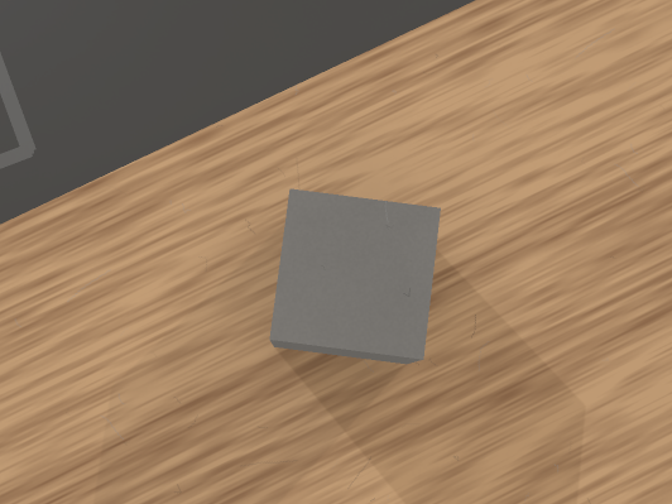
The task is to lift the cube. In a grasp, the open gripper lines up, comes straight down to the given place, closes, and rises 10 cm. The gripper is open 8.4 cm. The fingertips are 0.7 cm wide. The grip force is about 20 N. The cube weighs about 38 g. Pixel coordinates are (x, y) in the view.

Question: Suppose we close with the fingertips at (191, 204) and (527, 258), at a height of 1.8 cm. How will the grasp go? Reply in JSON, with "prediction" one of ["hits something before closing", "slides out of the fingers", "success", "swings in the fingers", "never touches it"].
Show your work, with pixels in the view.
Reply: Way in: clear.
The fingers overlap it by 1.7 cm from their tips.
Width at the pads: 3.4 cm
Once gripped, the pads press on it head-on.
Weight: about 38 g
Center of mass: (351, 282), 1.3 cm horizontally from the middle of where it's gripped
The pads can hold that.
Answer: {"prediction": "success"}
